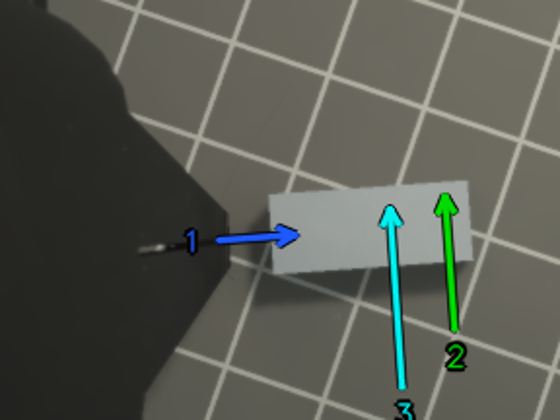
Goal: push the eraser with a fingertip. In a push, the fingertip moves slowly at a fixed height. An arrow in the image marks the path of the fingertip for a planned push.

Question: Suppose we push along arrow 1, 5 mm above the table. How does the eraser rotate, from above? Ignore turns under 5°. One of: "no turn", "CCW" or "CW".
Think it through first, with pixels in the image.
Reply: The push goes from (218, 240) to (294, 234).
In the image, it goes mostly right.
The center of mass is at (372, 226).
The push's line passes through the center of mass.
Pushing right, through the center of mass, slides it with almost no turn.
Answer: no turn
